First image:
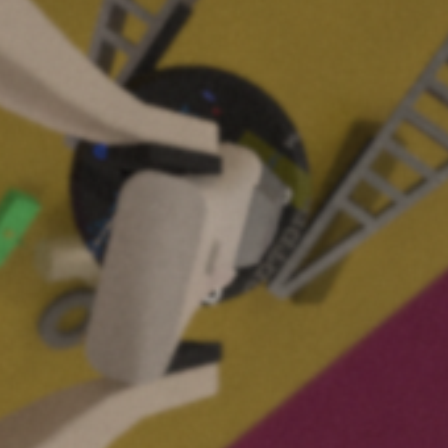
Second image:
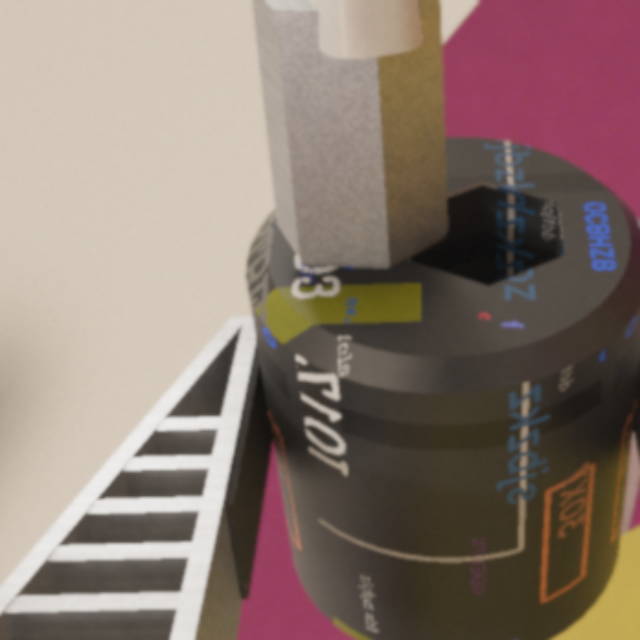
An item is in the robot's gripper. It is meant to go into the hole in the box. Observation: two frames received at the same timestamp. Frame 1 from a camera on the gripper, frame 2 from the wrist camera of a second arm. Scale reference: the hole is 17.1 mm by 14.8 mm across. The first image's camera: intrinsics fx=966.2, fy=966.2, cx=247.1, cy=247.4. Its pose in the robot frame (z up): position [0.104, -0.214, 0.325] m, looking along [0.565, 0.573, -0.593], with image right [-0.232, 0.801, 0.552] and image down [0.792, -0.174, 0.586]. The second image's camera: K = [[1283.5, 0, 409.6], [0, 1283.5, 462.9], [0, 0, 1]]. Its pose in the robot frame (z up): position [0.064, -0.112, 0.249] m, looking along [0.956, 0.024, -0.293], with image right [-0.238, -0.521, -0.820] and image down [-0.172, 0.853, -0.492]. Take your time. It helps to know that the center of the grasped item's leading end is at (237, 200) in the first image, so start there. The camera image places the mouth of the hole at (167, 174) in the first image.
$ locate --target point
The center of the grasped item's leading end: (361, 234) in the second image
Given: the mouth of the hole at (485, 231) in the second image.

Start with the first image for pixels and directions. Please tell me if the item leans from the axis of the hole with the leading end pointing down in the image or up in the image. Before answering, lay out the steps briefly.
Leading end at (237, 200)
50 mm back along its center line: (175, 253)
If it were straight, that would be at (226, 177)
The difference has a component of 75.7 px down in the image
At about 9.24 px/mm, that's 75.7 / 9.24 = 8.2 mm
Its tail end leans asin(8.2 / 50) = 9° that way, so its leading end points up in the image
So: Up

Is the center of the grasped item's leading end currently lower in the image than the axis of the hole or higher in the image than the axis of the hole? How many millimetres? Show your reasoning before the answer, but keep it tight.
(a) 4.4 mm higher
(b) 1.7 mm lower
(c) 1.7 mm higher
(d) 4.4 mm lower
Leading end at (237, 200), hole at (167, 174)
Gap along the axis ≈ 2.3 mm
Pushed straight in, it lands at (238, 201)
Its miss has a component of 27.1 px down in the image
Scale that way ≈ 6.18 px/mm
Offset = 27.1 / 6.18 = 4.4 mm
So: d

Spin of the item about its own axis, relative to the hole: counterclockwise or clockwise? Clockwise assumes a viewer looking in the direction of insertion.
Counterclockwise

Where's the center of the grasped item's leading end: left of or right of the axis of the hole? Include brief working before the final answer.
Leading end at (237, 200), hole at (167, 174)
Gap along the axis ≈ 2.3 mm
Pushed straight in, it lands at (238, 201)
Its miss has a component of 70.2 px right
Scale that way ≈ 6.18 px/mm
Offset = 70.2 / 6.18 = 11.4 mm
So: Right

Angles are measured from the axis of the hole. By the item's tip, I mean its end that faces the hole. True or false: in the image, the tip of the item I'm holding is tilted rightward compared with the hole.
True

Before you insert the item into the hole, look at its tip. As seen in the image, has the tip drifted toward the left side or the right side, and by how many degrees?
The right side, 6 degrees

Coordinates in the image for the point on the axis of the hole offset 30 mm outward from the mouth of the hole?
(145, 156)

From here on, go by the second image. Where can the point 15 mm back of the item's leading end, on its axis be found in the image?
(350, 78)

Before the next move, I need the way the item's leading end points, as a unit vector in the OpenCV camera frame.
[0.05, 0.82, 0.57]

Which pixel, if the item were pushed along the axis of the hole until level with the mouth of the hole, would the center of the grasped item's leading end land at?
(363, 254)

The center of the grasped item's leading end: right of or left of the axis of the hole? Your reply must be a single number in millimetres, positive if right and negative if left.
-11.9

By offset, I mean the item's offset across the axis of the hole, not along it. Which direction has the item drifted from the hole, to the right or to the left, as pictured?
It has drifted to the left.
